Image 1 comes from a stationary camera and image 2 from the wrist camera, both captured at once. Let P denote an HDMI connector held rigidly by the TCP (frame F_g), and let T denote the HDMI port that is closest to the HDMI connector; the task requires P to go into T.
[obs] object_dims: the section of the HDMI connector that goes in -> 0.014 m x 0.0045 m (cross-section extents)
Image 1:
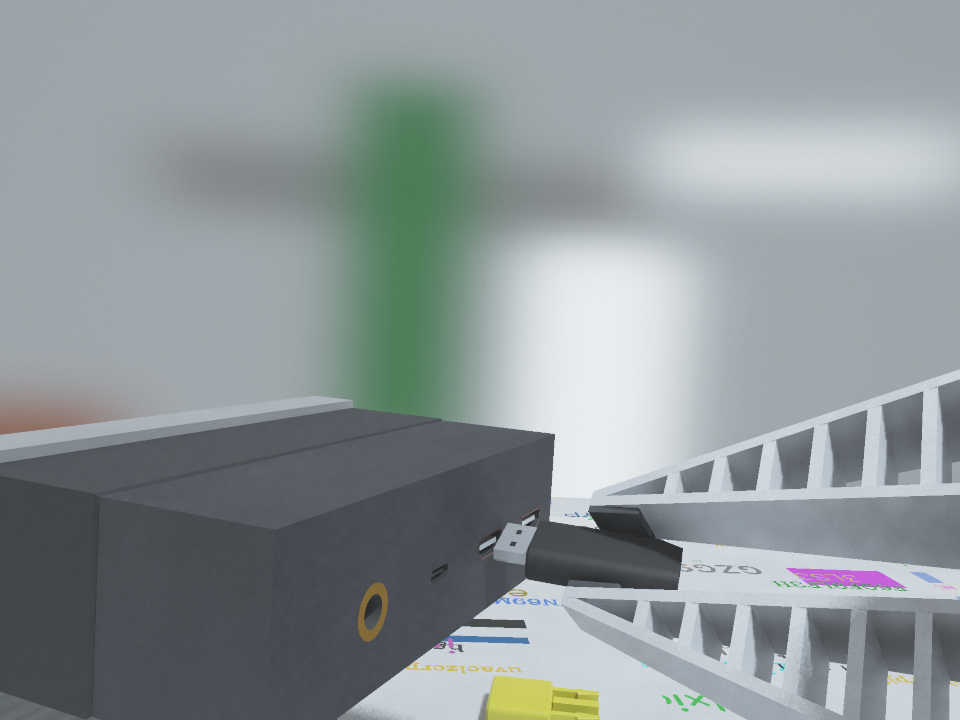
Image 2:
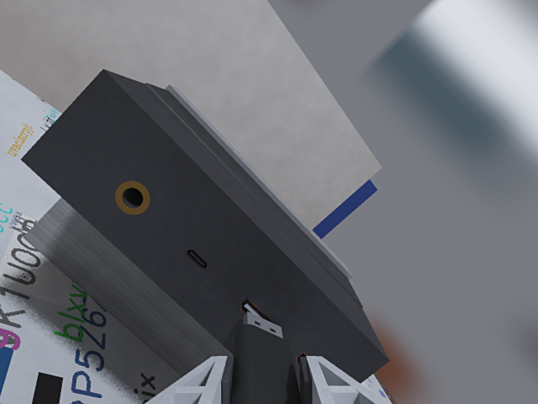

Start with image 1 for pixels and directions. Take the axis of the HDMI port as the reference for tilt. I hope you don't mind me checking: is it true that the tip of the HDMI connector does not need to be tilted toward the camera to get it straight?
Yes

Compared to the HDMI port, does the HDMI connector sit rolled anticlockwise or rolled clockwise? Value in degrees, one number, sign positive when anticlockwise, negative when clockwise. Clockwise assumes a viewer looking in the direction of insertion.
15.3

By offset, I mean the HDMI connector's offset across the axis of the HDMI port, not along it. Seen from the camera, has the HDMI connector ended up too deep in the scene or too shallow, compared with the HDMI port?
Too deep

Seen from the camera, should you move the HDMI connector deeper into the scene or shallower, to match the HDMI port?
Shallower
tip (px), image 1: (499, 542)
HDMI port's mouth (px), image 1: (490, 544)
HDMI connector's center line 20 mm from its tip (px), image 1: (575, 555)
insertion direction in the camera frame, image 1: [-0.91, -0.08, 0.40]
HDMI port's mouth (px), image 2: (256, 316)
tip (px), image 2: (261, 323)
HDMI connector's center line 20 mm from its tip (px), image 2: (264, 367)
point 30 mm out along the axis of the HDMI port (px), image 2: (252, 374)
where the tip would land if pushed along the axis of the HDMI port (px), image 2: (261, 320)
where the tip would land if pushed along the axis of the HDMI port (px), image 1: (494, 541)

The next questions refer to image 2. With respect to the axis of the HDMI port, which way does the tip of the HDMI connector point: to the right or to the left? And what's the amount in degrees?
4.2 deg left

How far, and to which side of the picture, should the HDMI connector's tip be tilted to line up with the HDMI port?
4.2° to the right
